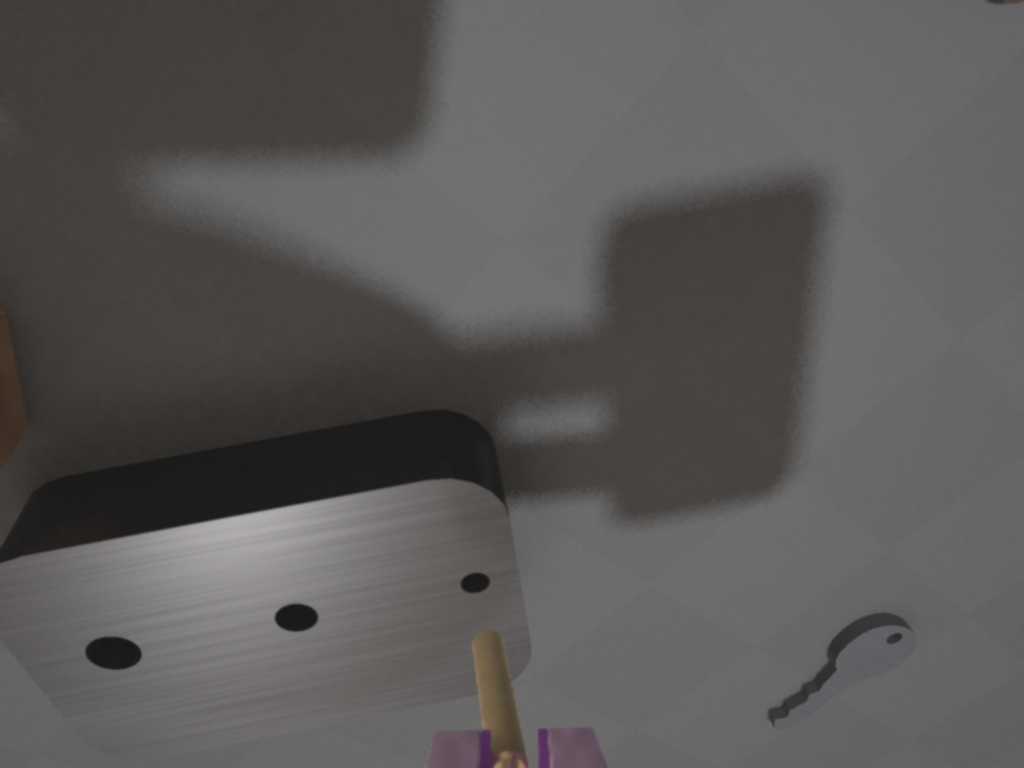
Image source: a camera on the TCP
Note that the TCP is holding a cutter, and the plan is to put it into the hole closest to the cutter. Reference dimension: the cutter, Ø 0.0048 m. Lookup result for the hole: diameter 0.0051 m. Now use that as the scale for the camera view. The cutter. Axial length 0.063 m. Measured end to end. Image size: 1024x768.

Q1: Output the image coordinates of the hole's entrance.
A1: (475, 583)
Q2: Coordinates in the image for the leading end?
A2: (487, 642)
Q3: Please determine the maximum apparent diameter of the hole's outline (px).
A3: 30 px
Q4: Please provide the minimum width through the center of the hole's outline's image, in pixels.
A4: 20 px
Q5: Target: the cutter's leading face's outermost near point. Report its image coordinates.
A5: (486, 631)
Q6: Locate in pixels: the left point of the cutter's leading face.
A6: (475, 644)
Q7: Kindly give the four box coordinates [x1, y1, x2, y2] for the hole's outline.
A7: [460, 572, 490, 593]
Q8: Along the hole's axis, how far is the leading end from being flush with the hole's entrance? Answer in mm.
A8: 12.5 mm
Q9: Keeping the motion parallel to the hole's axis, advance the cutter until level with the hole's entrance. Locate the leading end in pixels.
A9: (479, 580)
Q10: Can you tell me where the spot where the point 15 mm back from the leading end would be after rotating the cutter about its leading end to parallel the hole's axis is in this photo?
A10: (499, 733)
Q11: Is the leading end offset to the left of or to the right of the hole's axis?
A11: right
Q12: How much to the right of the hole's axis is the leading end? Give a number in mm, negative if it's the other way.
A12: 0.7
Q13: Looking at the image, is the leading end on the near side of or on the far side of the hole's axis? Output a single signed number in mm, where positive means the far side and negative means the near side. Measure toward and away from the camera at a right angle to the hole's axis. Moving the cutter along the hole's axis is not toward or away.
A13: -0.4
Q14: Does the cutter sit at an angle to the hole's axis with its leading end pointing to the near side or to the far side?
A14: far side
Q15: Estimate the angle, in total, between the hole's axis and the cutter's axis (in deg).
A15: 21.7°
